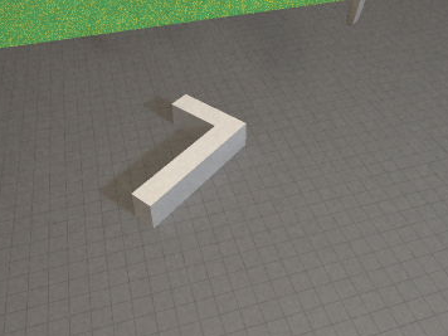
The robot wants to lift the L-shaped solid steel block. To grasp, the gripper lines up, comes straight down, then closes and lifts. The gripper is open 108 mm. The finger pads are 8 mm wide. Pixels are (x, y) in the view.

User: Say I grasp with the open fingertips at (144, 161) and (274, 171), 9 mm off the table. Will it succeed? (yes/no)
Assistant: no
